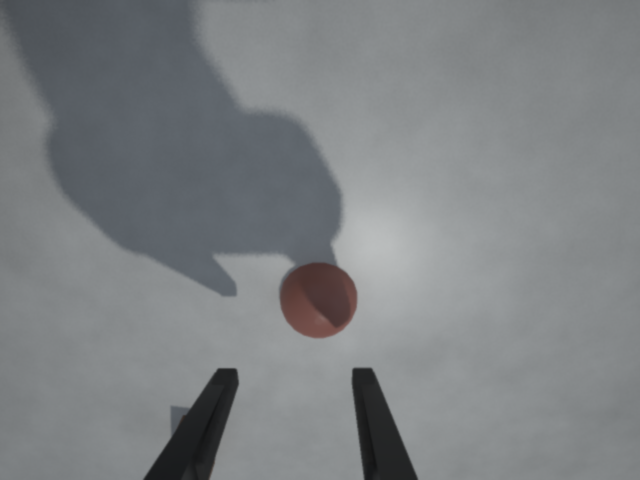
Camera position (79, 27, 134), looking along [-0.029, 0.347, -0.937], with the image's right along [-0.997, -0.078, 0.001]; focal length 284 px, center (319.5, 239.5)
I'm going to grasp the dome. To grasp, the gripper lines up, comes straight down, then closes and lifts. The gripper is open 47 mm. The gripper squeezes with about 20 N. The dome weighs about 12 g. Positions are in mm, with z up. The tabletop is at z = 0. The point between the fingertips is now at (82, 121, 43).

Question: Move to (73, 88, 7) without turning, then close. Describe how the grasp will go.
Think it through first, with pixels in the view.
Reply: Open fingertips: (274, 266) and (369, 266)
Their height above the table: 7 mm
Way in: clear.
The fingers overlap it by 2 mm from their tips.
They only catch its edge, so the first finger pushes it aside.
Answer: A finger catches its edge, and pushes it aside.

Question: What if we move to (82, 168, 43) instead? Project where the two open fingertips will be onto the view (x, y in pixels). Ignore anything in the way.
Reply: (240, 451) and (340, 450)

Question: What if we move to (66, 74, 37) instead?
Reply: (283, 268) and (407, 268)

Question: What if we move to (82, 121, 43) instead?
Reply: (238, 374) and (351, 374)
